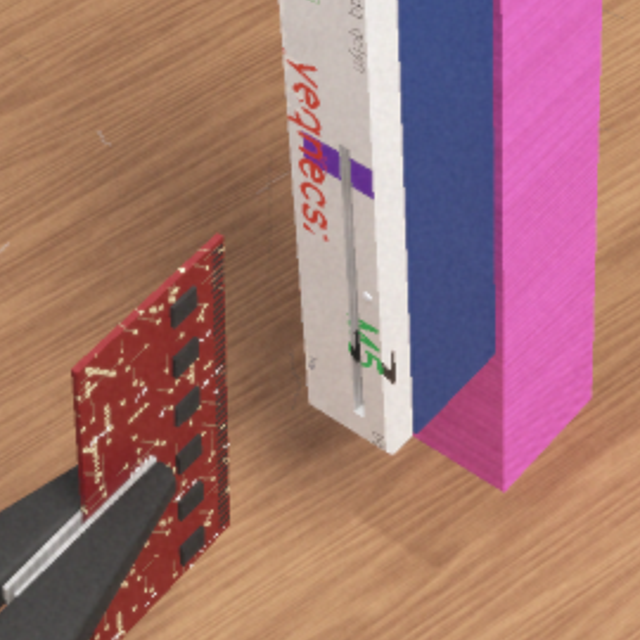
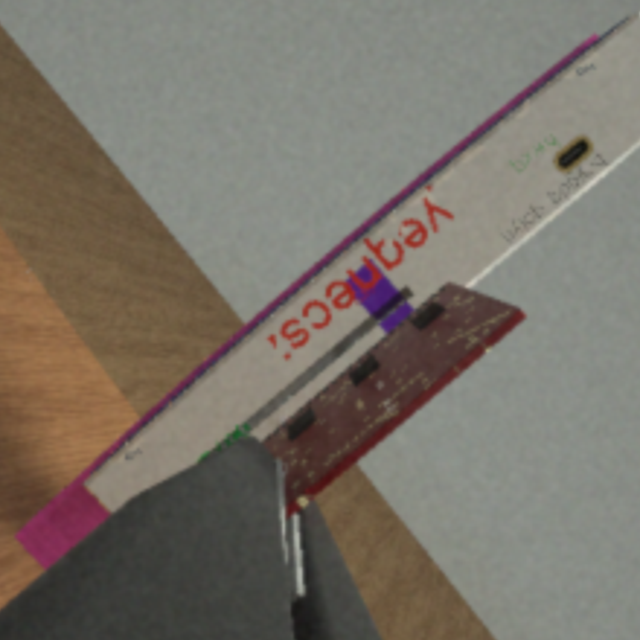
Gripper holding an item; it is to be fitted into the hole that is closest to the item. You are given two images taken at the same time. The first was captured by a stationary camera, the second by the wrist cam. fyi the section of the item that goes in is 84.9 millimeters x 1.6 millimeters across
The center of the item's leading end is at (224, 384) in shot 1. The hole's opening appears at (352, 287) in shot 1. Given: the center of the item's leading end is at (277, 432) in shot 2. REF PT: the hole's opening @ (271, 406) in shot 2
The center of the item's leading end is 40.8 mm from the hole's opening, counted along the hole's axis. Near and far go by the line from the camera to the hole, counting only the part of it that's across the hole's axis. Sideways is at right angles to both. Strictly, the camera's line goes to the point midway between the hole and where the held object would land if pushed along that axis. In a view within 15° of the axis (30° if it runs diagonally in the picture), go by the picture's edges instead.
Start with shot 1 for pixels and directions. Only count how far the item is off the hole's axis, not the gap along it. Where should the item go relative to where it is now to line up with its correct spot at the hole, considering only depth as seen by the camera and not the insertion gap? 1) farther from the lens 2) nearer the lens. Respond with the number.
1
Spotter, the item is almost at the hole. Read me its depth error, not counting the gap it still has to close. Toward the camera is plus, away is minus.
+6.3 mm
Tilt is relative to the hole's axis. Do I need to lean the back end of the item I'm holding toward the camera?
No.
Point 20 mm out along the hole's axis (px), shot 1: (291, 344)
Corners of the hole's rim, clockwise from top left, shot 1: (338, 146), (349, 152), (364, 415), (354, 409)
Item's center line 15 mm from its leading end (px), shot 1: (178, 430)
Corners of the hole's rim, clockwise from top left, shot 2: (144, 506), (403, 287), (411, 296), (152, 515)
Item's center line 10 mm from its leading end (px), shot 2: (277, 447)
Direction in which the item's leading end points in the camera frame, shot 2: [-0.02, -0.25, 0.97]
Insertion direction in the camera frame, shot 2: [0.08, -0.25, 0.96]
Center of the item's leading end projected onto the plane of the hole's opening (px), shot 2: (294, 387)
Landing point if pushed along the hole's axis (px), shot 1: (351, 264)
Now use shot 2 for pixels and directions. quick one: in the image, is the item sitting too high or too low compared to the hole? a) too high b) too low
a
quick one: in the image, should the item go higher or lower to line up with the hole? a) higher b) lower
b
